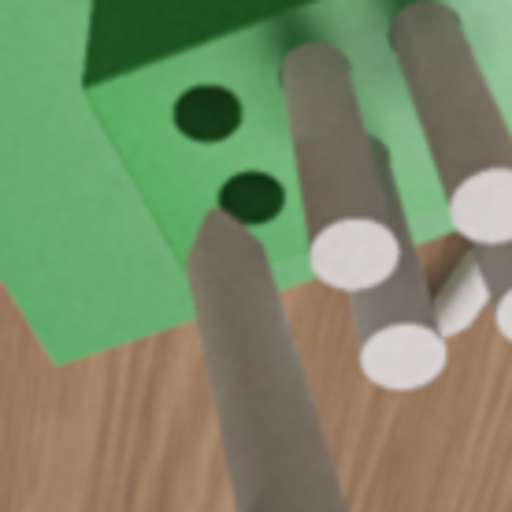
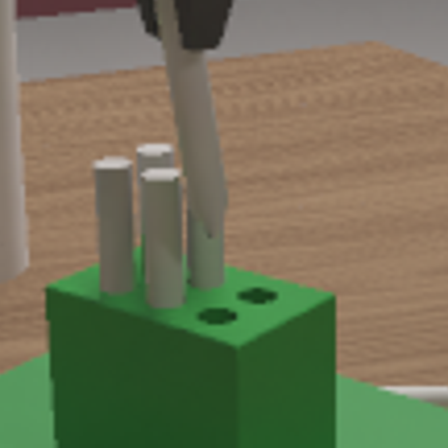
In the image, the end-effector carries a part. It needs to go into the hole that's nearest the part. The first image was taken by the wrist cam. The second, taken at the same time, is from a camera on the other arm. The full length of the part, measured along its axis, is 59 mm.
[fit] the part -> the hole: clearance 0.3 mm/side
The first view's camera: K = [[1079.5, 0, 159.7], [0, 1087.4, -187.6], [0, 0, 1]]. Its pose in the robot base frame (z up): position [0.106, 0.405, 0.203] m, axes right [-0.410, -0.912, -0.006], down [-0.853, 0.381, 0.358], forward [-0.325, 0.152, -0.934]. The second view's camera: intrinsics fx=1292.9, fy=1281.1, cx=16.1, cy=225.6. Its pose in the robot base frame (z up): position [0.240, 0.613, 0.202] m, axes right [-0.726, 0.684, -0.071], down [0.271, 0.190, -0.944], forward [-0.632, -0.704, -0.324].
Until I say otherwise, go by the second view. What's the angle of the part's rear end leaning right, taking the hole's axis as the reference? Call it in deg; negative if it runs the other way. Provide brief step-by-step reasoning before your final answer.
Tip at (214,237)
30 mm back along its center line: (193,110)
If it were straight, that would be at (211,111)
The difference has a component of 17.6 px left
At about 4.56 px/mm, that's 17.6 / 4.56 = 3.9 mm
Its rear end leans asin(3.9 / 30) = 7° that way, so its tip points right
So: -7

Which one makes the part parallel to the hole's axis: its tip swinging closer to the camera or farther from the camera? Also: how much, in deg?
4° farther
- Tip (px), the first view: (213,215)
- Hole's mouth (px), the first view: (207,113)
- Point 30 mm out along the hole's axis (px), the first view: (217,284)
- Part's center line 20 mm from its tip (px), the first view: (246,341)
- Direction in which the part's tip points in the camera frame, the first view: [-0.12, -0.28, 0.95]
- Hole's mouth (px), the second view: (216,316)
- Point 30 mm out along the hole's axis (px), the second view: (214,194)
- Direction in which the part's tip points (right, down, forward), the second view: [0.19, 0.95, 0.23]
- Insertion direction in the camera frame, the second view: [0.07, 0.94, 0.32]
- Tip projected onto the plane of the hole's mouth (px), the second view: (216,316)
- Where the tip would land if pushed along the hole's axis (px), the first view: (207,112)
